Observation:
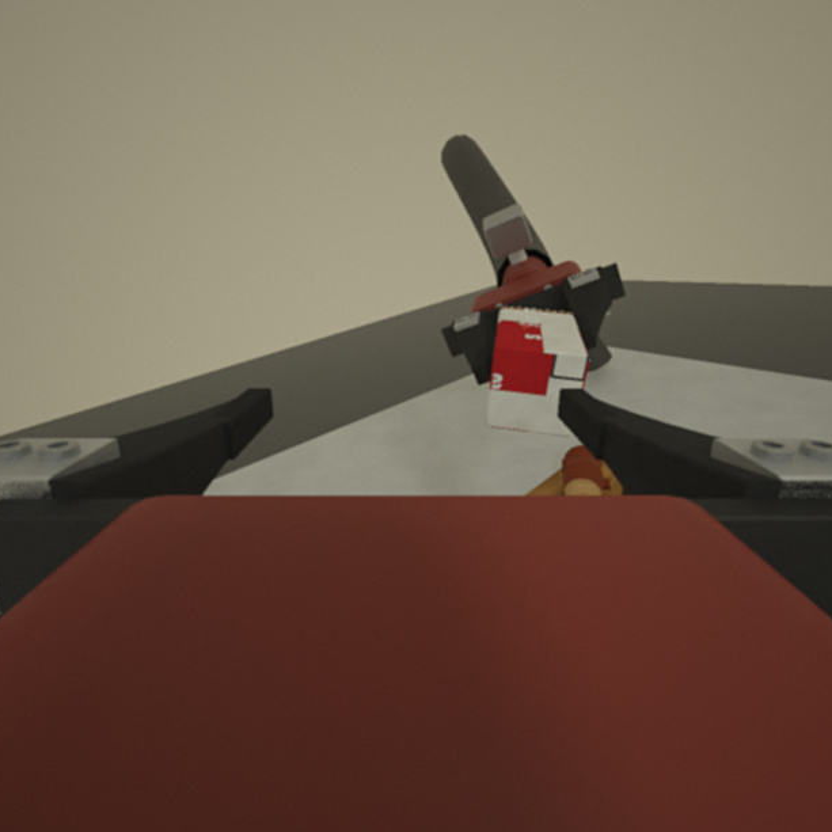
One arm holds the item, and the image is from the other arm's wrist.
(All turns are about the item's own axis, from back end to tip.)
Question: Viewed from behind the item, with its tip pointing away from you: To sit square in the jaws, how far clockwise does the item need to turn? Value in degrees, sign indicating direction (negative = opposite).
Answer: 27.0

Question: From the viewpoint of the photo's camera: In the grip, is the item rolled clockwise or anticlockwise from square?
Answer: clockwise
